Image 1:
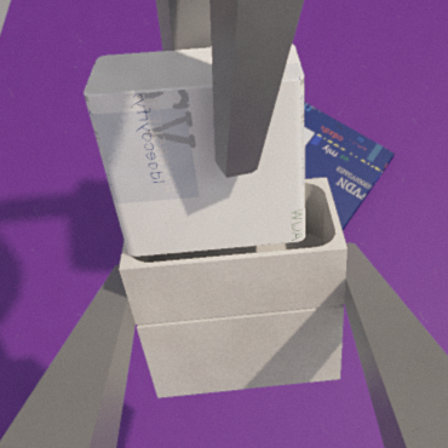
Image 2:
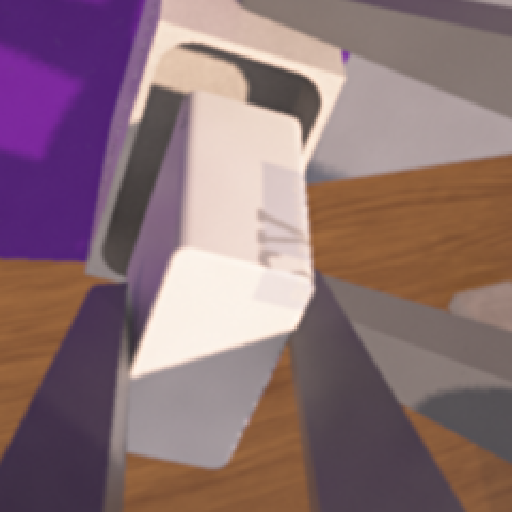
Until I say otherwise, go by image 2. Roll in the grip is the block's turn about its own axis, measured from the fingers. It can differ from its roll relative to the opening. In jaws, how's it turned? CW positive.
+20.9°
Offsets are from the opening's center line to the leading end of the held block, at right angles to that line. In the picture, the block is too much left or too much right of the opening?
Too much right
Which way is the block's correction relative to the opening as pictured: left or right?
Left
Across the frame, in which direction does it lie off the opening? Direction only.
right
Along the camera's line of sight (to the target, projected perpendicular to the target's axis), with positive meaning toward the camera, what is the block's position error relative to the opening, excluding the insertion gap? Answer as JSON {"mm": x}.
{"mm": -4}
